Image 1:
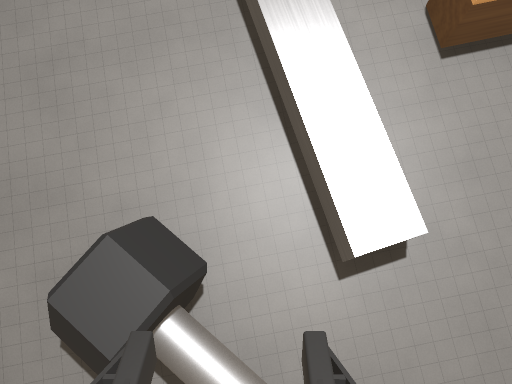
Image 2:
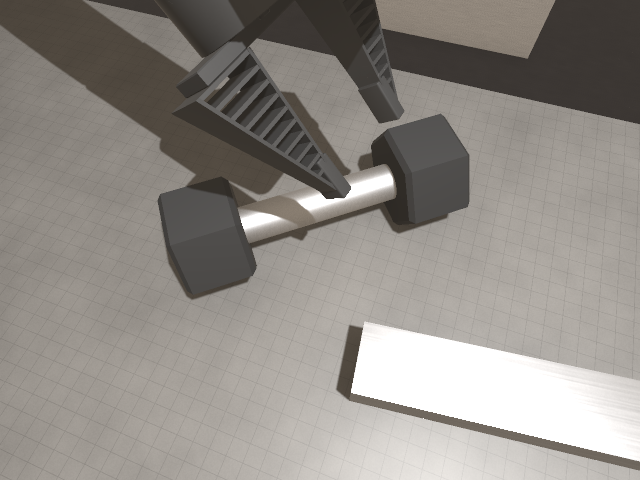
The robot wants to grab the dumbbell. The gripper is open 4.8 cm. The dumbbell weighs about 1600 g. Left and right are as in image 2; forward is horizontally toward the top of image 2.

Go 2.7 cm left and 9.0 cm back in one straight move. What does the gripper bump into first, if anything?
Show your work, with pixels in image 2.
Path of the gripper's tip: (366, 153) to (311, 331)
Height above the table: 9.6 cm to 9.6 cm
Nothing is in the way.
Answer: Nothing
